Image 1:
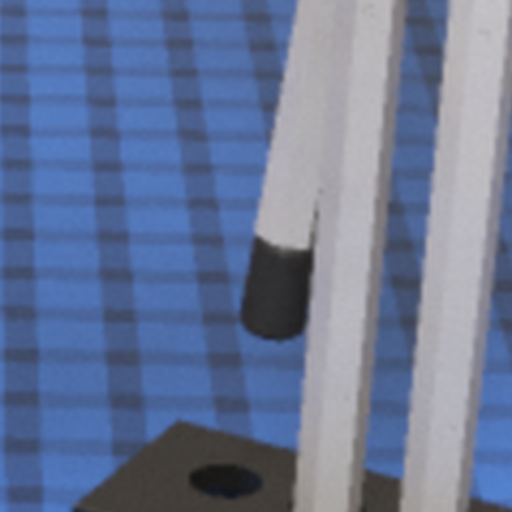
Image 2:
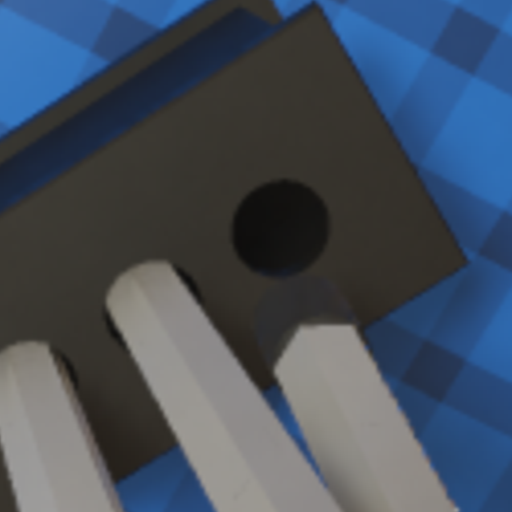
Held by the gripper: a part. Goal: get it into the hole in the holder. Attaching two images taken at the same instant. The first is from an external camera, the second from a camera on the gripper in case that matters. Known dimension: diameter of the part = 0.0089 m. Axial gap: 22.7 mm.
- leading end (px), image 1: (269, 330)
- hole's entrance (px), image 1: (225, 481)
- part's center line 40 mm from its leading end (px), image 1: (325, 42)
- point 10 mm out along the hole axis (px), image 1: (230, 414)
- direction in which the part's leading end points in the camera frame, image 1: [-0.14, 0.88, 0.45]
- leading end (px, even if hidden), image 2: (298, 315)
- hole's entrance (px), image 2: (280, 229)
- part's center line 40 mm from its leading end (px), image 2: (385, 487)
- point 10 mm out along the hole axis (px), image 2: (299, 248)
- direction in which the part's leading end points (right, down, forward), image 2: [0.00, -0.47, 0.88]
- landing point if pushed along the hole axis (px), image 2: (255, 266)
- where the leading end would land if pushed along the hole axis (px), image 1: (258, 483)

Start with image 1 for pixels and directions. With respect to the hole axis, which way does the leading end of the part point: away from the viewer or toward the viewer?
toward

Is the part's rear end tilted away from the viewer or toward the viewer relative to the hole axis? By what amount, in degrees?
away, 3°

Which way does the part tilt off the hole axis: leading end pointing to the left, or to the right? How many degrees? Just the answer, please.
left, 6°

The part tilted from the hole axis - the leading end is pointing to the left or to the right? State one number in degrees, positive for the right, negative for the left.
-6
